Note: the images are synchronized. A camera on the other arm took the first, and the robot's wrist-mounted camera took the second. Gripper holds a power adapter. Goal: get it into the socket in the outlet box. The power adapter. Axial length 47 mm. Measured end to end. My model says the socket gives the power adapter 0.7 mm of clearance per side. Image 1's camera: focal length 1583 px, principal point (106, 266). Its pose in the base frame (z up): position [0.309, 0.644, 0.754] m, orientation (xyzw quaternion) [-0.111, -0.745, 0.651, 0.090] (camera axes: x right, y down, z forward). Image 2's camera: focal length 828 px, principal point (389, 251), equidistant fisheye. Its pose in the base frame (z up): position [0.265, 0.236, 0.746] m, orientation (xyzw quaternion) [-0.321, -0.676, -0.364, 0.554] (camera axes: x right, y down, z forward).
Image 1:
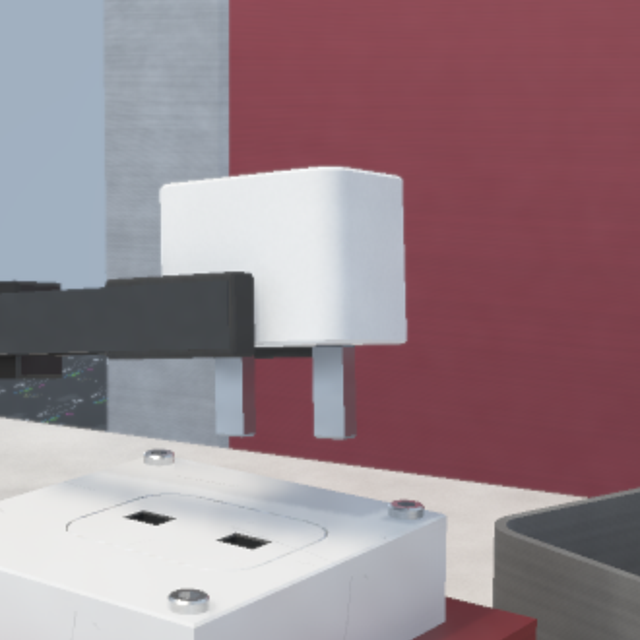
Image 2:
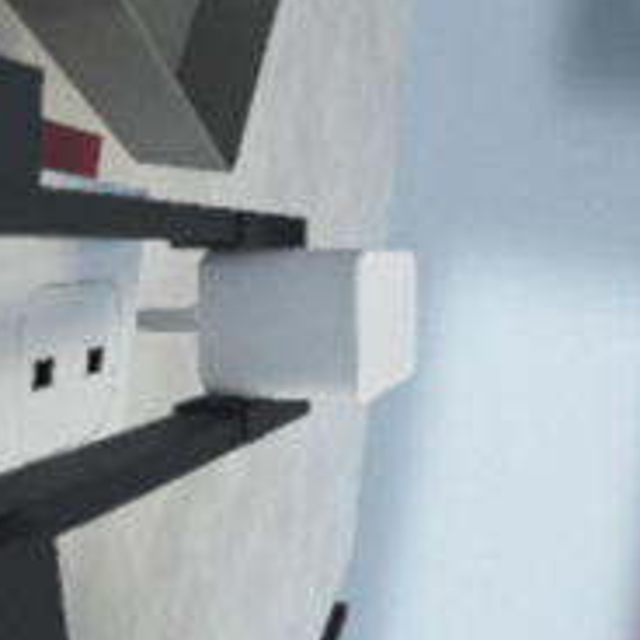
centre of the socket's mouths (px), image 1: (195, 529)
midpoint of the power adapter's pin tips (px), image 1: (284, 437)
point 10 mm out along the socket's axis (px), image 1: (195, 476)
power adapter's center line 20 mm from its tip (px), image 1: (282, 327)
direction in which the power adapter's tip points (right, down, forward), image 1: [0.01, 1.00, -0.07]
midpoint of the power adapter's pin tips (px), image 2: (171, 315)
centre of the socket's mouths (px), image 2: (70, 367)
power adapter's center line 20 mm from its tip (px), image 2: (259, 317)
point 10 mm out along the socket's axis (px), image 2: (114, 376)
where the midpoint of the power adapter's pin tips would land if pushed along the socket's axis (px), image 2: (100, 302)
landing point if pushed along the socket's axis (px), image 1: (284, 524)

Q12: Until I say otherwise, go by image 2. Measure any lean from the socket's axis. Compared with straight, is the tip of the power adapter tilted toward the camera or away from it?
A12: The tip is tilted 9.3° away from the camera.

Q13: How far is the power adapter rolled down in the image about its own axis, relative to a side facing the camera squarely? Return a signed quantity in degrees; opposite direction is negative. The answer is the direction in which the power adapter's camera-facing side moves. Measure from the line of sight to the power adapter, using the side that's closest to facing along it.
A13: 4.4

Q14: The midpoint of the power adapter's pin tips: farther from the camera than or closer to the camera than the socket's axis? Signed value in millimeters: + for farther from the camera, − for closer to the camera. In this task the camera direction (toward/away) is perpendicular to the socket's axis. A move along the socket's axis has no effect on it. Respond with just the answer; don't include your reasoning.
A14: 8.5

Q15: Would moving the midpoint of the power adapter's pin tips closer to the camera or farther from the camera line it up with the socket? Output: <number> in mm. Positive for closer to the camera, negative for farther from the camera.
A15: 8.5

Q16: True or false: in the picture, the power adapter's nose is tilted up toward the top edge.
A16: False

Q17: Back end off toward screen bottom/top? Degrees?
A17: Toward screen top, 7.0°

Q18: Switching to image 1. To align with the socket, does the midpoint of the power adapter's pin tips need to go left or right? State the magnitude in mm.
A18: 16.2 mm left

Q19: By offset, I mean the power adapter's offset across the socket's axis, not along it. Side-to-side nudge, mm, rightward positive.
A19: -16.2 mm
